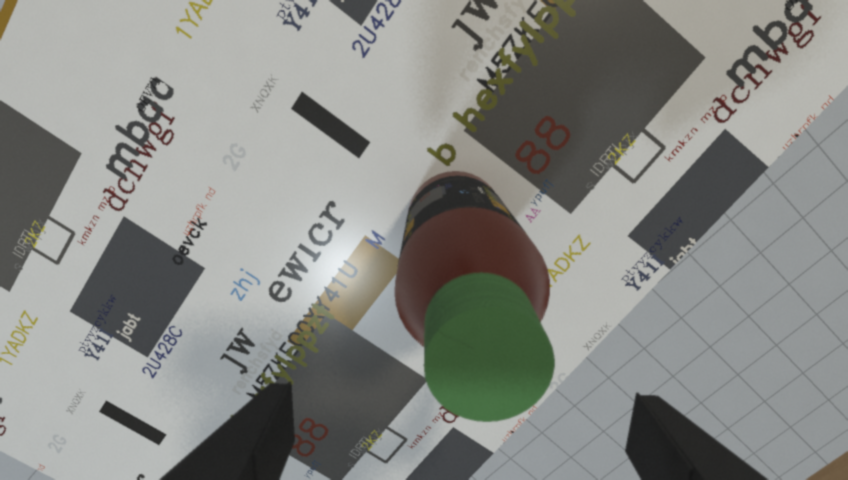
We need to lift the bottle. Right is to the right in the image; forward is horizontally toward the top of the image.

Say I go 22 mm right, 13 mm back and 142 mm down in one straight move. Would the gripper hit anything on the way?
Yes
